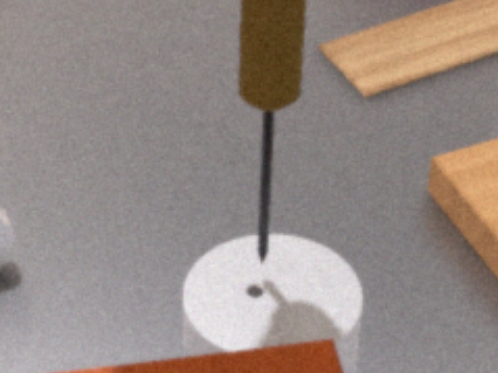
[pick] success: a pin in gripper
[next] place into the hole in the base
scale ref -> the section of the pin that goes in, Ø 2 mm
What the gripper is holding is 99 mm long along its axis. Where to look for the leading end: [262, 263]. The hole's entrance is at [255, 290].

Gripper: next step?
Move the pin 1 mm left and 4 mm to the near side. Then slide it straight in.

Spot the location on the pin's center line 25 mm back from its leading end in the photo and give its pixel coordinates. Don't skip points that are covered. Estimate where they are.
[266, 156]

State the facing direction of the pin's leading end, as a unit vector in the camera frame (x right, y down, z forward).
[0.04, 0.72, 0.69]

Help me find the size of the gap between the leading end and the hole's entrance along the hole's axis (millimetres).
3

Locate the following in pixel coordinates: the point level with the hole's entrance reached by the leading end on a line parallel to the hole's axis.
[261, 276]
